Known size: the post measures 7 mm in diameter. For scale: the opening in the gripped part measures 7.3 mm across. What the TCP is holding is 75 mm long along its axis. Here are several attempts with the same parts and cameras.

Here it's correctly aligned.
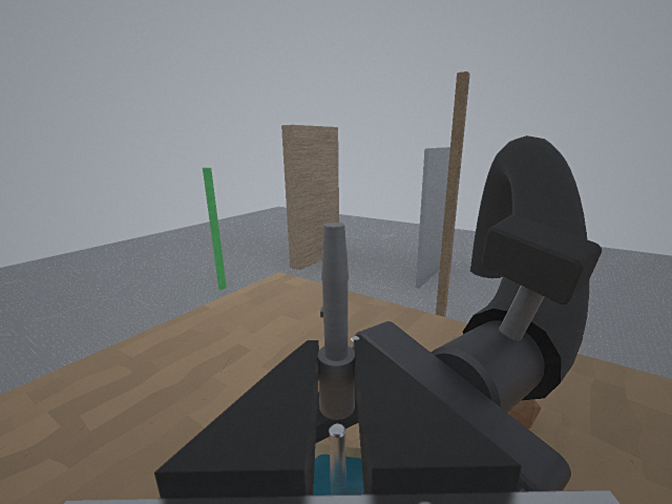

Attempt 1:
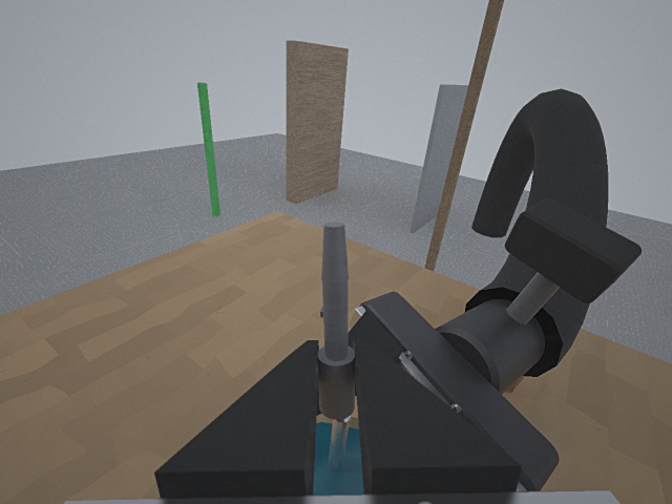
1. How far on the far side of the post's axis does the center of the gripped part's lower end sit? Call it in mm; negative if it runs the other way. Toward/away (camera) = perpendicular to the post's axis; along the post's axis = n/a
0

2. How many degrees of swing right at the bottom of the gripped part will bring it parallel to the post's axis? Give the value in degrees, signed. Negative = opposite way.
-6

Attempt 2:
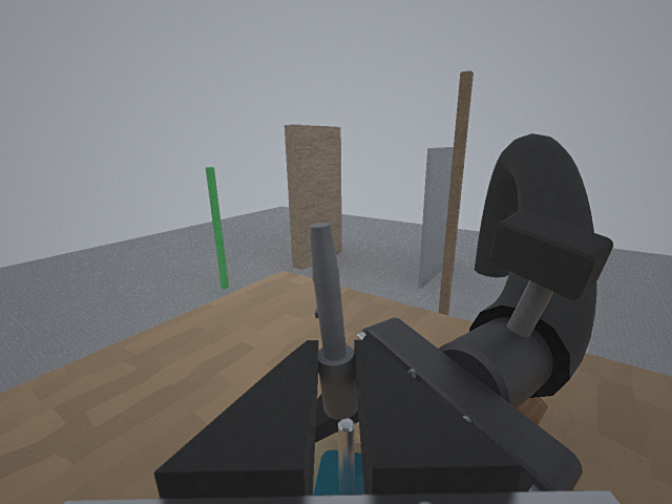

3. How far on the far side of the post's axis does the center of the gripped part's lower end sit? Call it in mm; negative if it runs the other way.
0

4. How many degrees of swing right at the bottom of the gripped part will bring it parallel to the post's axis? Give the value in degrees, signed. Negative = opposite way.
-5

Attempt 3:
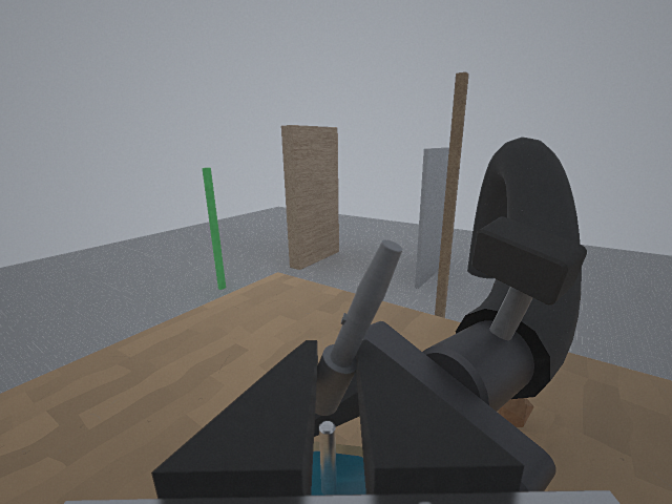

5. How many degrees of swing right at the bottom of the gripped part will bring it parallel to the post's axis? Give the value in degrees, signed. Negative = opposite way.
19

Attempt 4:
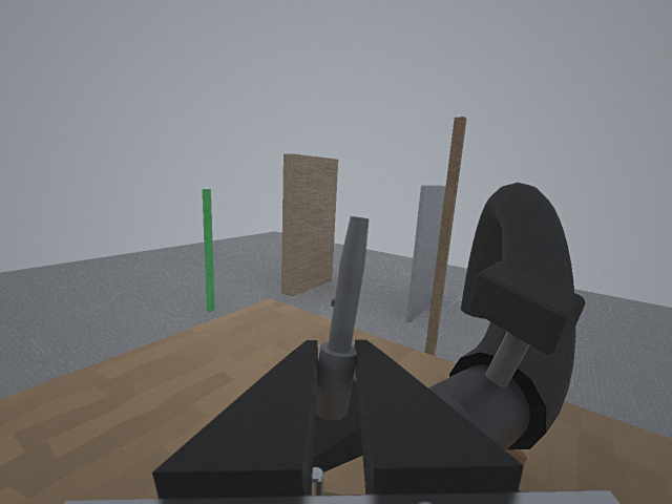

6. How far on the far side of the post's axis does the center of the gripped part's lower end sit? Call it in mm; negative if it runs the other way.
2

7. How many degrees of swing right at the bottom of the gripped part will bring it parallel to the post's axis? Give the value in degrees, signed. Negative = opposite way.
6

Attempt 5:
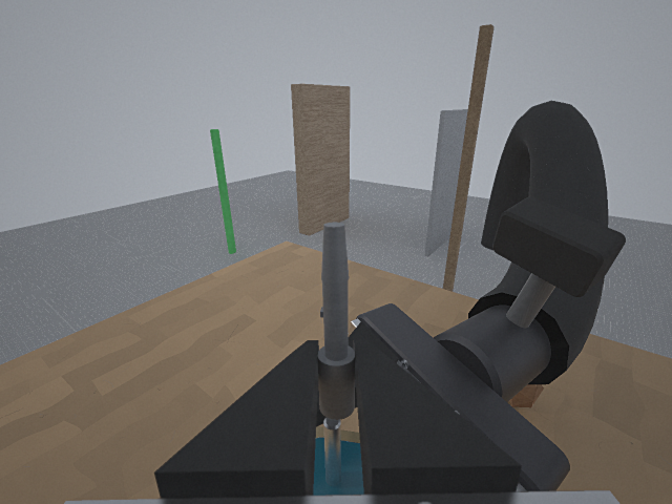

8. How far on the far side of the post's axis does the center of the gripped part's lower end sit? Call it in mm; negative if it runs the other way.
1

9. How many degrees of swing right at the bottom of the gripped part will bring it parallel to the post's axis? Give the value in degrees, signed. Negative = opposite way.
0

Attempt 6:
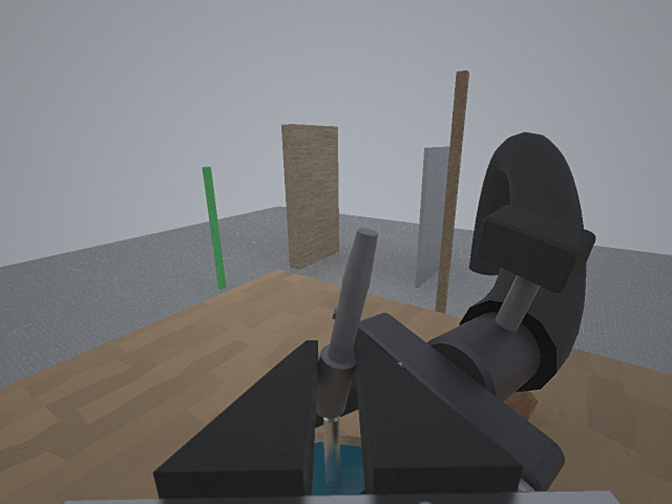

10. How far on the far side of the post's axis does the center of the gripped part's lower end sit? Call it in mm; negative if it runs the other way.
-1

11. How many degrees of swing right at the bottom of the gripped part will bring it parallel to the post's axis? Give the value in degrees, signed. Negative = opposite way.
11

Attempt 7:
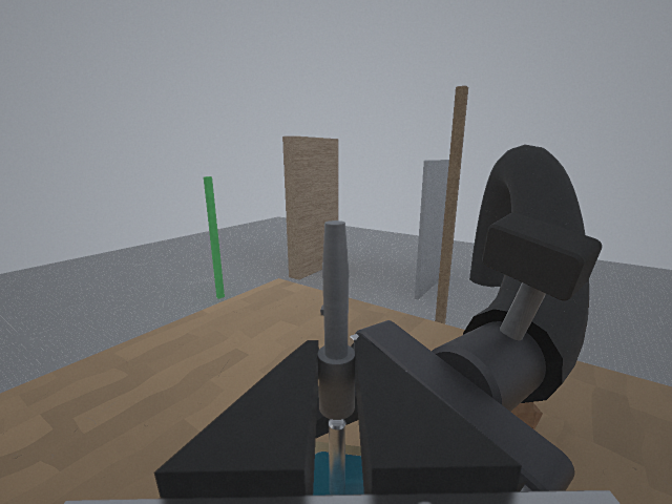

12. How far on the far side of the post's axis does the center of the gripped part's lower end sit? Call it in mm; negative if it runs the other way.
0

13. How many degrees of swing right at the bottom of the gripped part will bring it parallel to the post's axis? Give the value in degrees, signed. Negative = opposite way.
0
